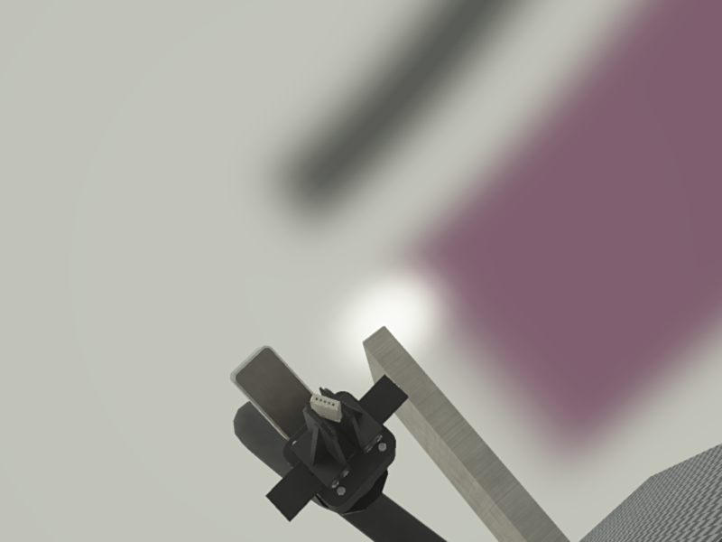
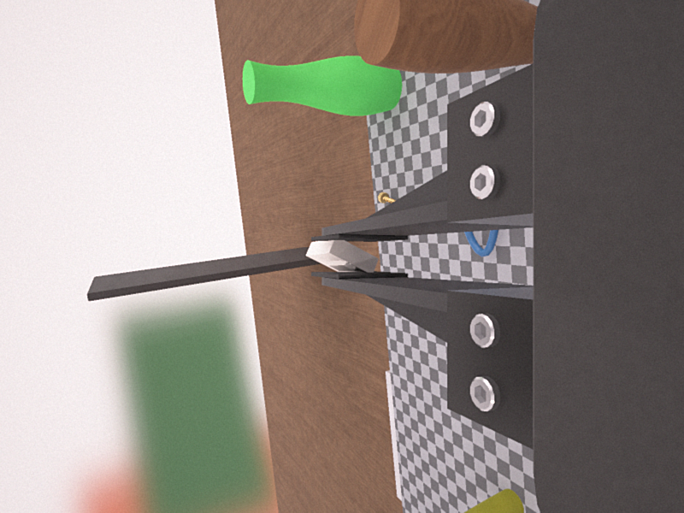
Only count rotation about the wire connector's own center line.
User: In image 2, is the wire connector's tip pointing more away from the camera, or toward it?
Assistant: Away
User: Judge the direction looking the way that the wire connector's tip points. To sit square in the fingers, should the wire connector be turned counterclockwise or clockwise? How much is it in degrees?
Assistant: Counterclockwise, 25°
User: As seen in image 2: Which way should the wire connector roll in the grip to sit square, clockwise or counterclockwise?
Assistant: Counterclockwise
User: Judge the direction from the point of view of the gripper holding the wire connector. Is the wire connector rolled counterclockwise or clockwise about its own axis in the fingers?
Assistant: Clockwise
